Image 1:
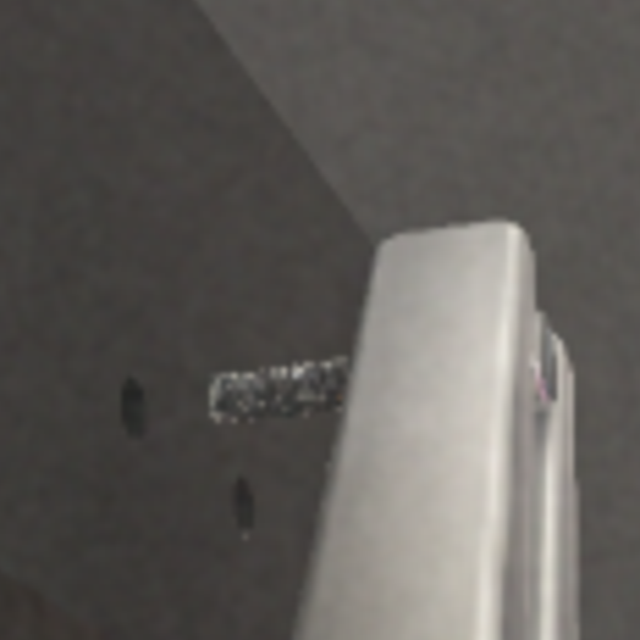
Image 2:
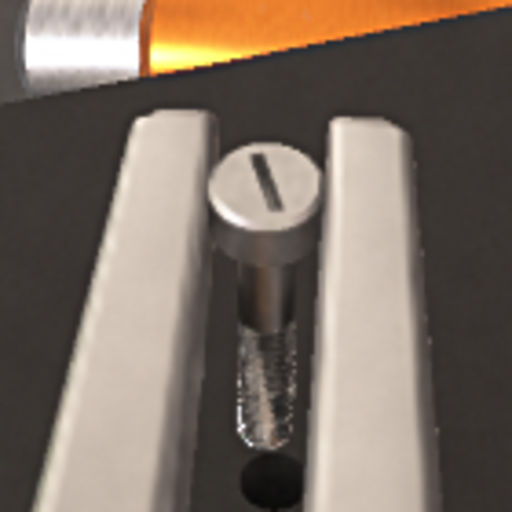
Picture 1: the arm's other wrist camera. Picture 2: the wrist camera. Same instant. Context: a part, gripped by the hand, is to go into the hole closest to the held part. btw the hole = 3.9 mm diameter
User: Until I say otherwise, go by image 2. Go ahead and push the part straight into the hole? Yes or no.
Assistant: Yes. It's lined up and straight, so push it straight in.
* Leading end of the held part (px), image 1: (217, 399)
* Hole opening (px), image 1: (134, 409)
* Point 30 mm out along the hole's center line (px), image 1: (628, 347)
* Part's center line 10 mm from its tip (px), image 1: (380, 379)
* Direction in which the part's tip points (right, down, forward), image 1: [-0.97, 0.14, 0.19]
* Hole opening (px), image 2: (274, 481)
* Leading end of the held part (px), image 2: (266, 428)
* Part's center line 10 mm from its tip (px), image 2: (266, 311)
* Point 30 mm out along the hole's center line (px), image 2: (276, 111)
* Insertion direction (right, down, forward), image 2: [-0.02, 0.71, 0.70]
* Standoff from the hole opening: 5.4 mm
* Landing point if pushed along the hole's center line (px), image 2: (265, 487)
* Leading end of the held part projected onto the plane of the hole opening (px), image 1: (130, 410)
